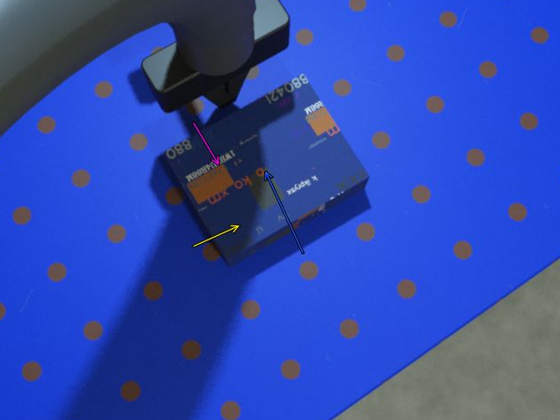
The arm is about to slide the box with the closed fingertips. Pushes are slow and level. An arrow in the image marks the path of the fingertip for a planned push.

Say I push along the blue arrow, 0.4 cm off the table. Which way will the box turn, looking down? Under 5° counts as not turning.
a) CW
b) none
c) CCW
b
